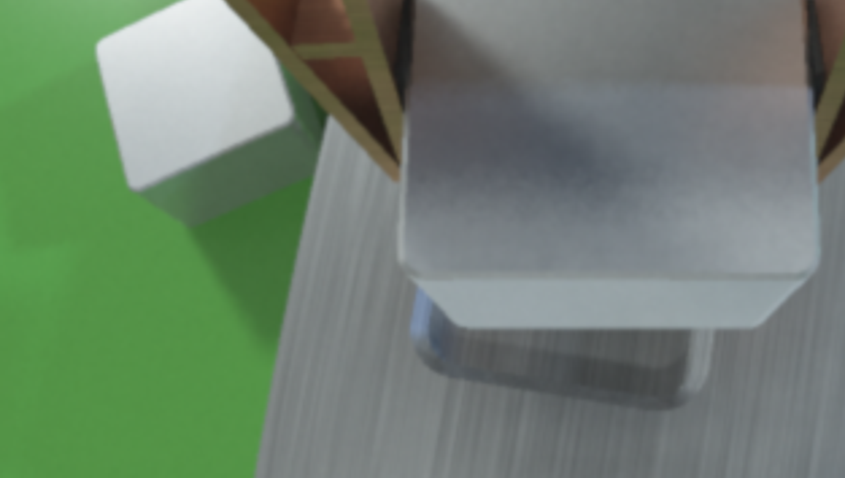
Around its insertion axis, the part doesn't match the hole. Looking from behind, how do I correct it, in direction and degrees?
Clockwise by 9°

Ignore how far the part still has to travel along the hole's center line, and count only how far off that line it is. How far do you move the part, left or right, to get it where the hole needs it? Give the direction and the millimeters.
4 mm left

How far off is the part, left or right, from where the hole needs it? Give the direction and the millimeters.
4 mm right

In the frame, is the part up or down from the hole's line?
It's down from the line in the frame.
